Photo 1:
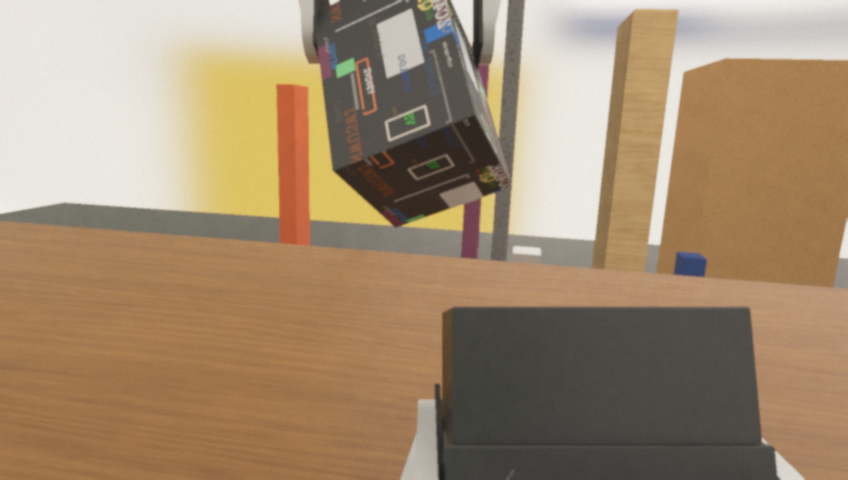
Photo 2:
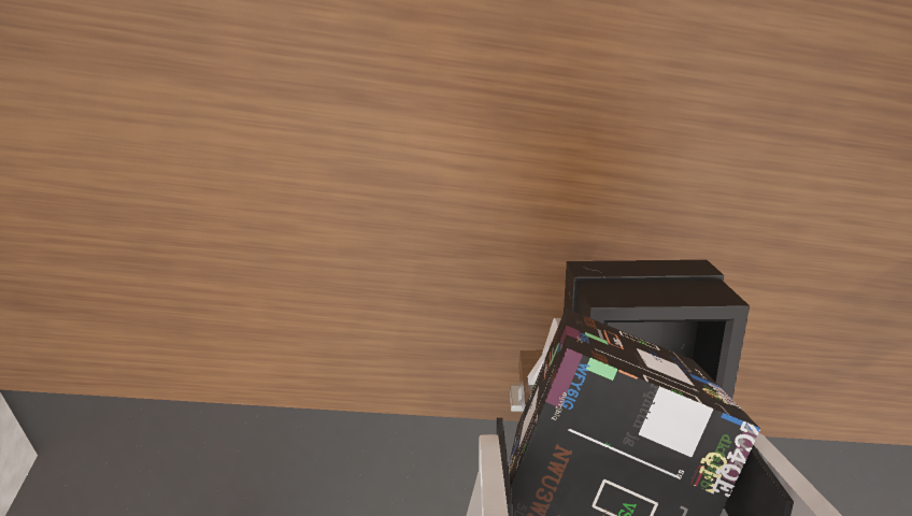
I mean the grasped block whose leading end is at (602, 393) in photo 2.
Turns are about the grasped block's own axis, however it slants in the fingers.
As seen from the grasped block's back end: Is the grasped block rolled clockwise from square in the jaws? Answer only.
Yes
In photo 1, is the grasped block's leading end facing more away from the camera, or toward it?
Toward
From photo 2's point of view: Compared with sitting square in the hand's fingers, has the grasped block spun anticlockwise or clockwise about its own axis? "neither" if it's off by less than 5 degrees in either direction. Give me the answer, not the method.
Clockwise
